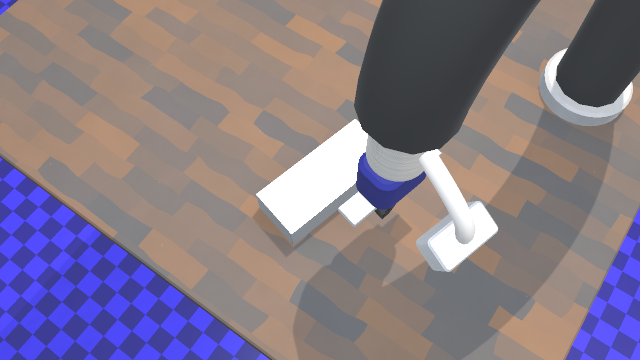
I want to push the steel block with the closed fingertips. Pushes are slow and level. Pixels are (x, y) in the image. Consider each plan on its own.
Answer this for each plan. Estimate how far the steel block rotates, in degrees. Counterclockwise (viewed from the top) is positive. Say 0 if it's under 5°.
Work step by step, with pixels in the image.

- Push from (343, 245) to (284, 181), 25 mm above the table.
Center of mass: (325, 180)
Looking along the push, its line passes 33 mm left of the center of mass.
Pushing on the left turns it clockwise.
Answer: -39

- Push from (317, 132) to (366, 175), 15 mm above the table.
Center of mass: (325, 180)
Looking along the push, its line passes 33 mm left of the center of mass.
Pushing on the left turns it clockwise.
Answer: -40

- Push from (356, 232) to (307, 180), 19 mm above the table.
Center of mass: (325, 180)
Looking along the push, its line passes 14 mm left of the center of mass.
Pushing on the left turns it clockwise.
Answer: -23

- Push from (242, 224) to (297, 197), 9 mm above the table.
Center of mass: (325, 180)
The line of the push goes through the center of mass.
That leaves almost no lever to turn it.
Answer: 0

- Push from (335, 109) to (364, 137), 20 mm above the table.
Center of mass: (325, 180)
Looking along the push, its line passes 60 mm left of the center of mass.
Pushing on the left turns it clockwise.
Answer: -14
